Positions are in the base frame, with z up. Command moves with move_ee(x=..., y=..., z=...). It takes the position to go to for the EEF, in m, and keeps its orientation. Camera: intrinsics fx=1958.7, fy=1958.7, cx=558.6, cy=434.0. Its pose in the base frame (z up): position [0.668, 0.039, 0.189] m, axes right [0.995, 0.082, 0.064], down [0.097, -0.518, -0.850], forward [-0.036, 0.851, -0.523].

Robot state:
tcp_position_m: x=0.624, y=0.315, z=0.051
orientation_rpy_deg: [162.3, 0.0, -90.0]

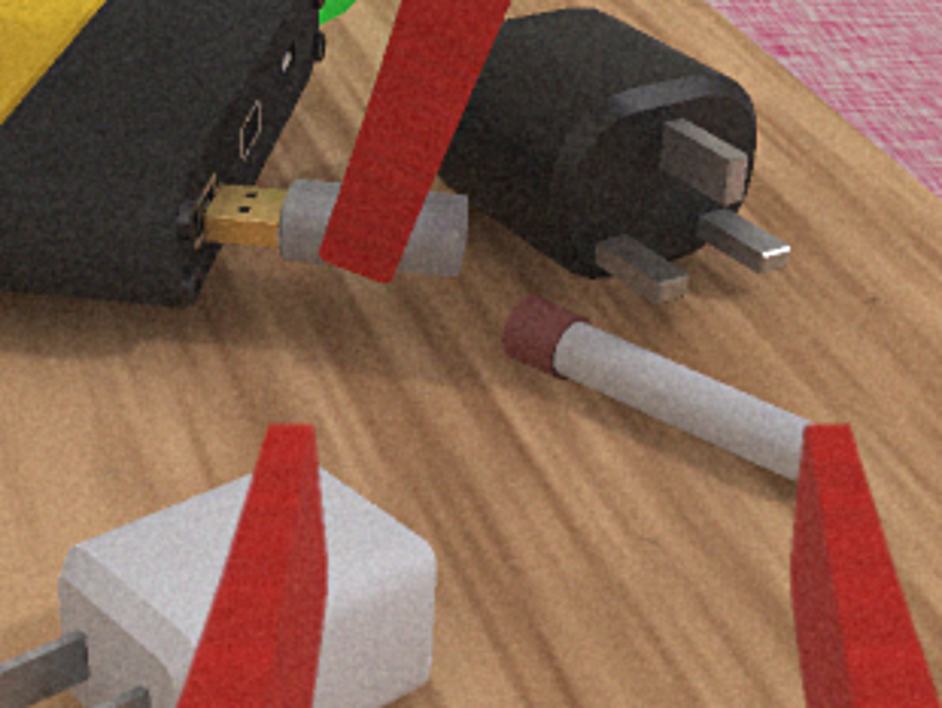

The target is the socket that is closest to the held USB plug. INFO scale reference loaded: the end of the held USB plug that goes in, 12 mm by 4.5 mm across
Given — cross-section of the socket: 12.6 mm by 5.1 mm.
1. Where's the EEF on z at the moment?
0.051

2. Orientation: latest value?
[162.3, 0.0, -90.0]
